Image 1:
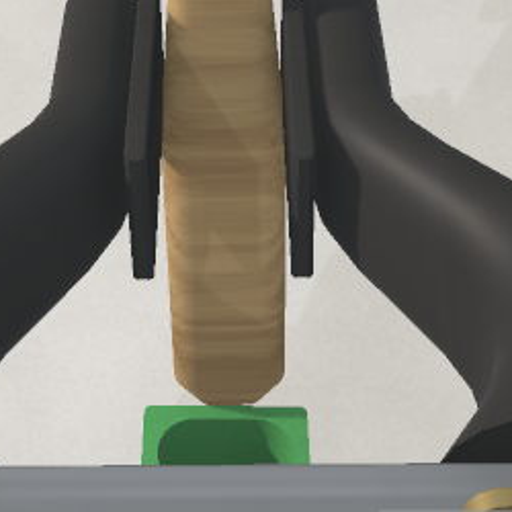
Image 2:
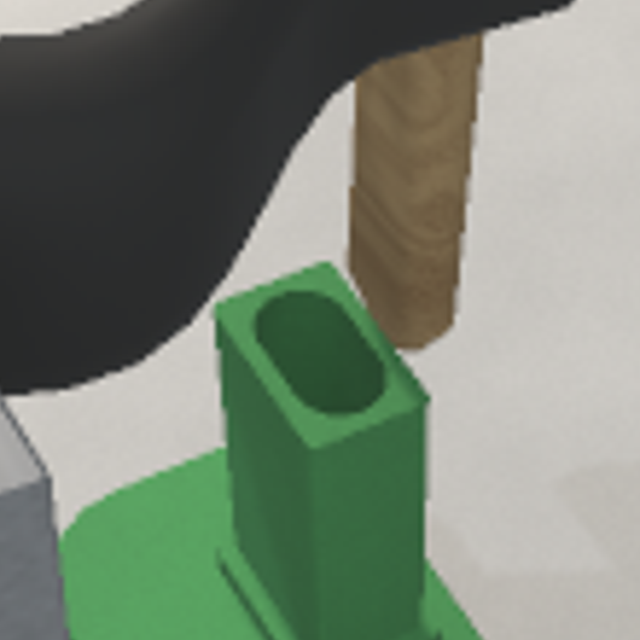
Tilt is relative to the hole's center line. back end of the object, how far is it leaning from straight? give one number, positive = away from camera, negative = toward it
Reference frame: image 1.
+4°
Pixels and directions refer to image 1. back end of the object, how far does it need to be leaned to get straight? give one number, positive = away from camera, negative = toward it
-4°
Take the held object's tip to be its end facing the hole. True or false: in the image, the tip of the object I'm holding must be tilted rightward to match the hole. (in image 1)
False
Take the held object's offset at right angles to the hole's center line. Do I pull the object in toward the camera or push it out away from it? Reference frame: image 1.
Pull it in toward the camera, 7.8 mm.
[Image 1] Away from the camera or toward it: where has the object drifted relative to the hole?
Away from it
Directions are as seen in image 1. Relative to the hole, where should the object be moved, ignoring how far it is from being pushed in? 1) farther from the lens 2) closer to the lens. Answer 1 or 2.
2
